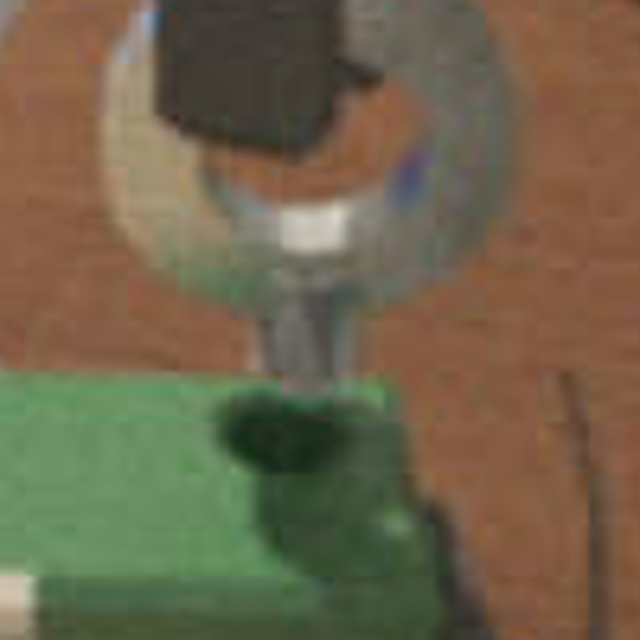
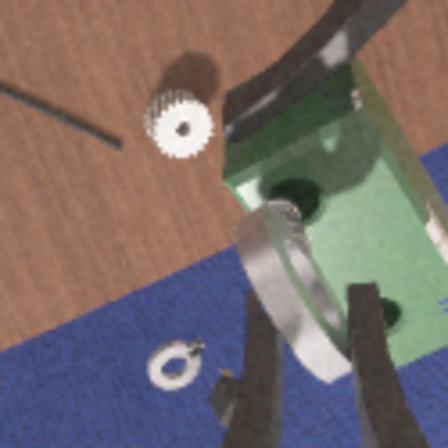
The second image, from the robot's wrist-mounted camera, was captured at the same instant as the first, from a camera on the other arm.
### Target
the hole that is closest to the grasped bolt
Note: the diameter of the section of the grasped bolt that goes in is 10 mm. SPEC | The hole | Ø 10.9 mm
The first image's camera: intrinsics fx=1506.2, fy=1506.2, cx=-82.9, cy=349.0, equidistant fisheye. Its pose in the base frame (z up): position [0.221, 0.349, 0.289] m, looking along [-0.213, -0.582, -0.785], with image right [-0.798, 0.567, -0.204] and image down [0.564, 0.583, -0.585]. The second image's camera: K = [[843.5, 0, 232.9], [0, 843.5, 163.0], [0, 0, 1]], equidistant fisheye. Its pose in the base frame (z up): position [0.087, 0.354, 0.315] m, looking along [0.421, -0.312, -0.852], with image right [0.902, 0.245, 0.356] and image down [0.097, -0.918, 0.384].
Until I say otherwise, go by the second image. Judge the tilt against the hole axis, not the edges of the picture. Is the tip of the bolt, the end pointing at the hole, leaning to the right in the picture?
No
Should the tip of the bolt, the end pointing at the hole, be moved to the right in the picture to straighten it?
Yes
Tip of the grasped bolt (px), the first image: [306, 362]
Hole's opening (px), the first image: [283, 429]
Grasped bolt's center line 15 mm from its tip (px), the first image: [309, 223]
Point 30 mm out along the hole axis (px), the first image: [302, 116]
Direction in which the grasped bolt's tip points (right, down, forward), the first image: [0.14, 0.77, 0.63]
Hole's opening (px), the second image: [295, 203]
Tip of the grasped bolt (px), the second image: [275, 218]
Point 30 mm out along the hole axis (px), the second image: [306, 301]
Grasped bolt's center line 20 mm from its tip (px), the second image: [294, 280]
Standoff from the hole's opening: 5 mm
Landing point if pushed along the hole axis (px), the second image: [274, 205]
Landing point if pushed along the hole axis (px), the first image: [302, 404]
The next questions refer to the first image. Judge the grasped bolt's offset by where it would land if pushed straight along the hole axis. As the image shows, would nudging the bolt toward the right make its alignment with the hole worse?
Yes
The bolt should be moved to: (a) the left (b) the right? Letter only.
a
